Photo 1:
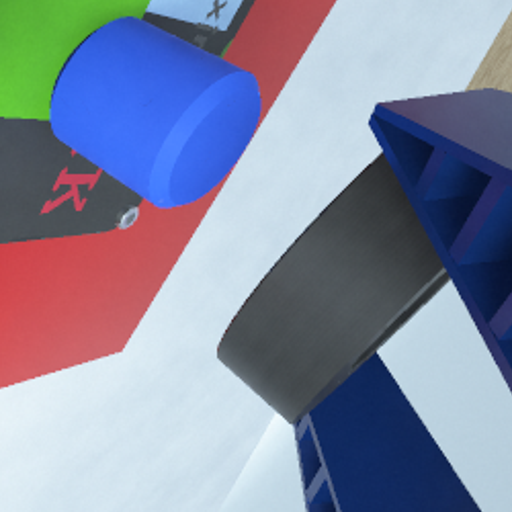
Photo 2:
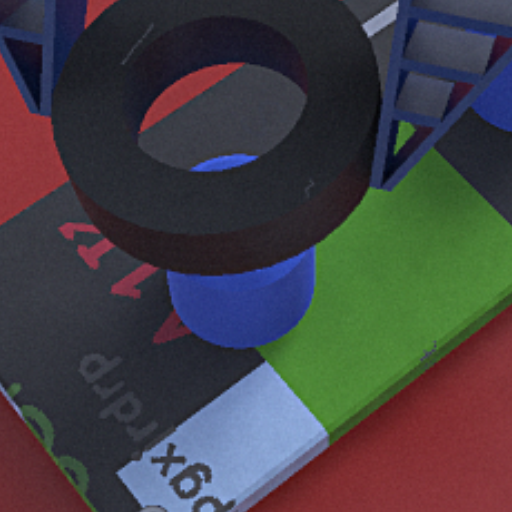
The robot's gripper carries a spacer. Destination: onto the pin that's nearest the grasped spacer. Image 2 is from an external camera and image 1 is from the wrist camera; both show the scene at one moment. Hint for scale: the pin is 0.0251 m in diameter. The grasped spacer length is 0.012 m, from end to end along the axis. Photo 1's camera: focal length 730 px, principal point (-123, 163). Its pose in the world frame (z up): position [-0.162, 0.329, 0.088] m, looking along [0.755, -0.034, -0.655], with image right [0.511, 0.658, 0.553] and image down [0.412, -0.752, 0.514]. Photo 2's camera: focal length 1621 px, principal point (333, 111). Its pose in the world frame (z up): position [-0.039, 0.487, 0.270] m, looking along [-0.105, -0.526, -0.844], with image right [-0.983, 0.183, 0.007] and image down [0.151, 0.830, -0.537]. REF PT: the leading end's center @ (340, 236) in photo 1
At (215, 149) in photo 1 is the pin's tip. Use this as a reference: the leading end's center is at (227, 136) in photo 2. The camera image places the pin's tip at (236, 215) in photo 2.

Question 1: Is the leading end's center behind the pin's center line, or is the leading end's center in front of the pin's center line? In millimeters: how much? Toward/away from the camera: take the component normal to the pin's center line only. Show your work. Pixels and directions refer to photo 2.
Photo 2: leading end at (227, 136), pin at (236, 215)
Photo 1: leading end at (340, 236), pin at (215, 149)
Let g be the gap along the axis, d the offset away from photo 2's camera, and s the offset to the right in photo 2
s ≈ -0.3 mm
In photo 2 it looks 11.8 mm out along the axis: 0.48 g + 0.88 d = 11.8
In photo 1 it looks 19.8 mm out along the axis: 0.93 g - 0.13 d - 0.35 s = 19.8
Solving: g = 21.4 mm, d = 1.7 mm
So: Behind, 1.7 mm
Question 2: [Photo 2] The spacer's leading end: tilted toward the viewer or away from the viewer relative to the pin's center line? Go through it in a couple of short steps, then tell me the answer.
Leading end at (227, 136)
10 mm back along its center line: (216, 98)
If it were straight, that would be at (223, 100)
The difference has a component of 2.9 px away from the viewer
At about 5.79 px/mm, that's 2.9 / 5.79 = 0.5 mm
Its tail end leans asin(0.5 / 10) = 3° that way, so its leading end points toward the viewer
So: Toward
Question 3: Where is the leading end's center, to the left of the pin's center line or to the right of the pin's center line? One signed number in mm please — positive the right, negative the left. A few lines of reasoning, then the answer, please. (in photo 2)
Leading end at (227, 136), pin at (236, 215)
Gap along the axis ≈ 21.4 mm
Pushed straight on, it lands at (233, 206)
Its miss has a component of 1.9 px to the left
Scale that way ≈ 6.23 px/mm
Offset = 1.9 / 6.23 = 0.3 mm
So: -0.3
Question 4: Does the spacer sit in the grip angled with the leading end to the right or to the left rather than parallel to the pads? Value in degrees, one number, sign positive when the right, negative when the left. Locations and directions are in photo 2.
+7
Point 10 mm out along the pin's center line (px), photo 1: (273, 182)
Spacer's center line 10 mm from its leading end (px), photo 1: (410, 286)
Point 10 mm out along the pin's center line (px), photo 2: (233, 184)
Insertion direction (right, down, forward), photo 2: [-0.01, 0.54, 0.84]
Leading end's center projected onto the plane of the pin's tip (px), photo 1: (208, 157)
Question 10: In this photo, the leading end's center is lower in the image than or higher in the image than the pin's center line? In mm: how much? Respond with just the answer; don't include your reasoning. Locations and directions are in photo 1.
Lower, 1.7 mm
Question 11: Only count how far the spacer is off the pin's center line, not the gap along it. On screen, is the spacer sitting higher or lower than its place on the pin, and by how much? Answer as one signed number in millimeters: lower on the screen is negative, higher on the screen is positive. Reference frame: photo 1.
-1.7 mm
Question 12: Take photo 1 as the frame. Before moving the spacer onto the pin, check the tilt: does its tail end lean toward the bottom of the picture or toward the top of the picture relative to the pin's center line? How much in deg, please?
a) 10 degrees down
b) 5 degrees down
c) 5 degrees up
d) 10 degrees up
b
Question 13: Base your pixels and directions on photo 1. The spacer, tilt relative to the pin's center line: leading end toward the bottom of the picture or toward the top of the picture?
Up
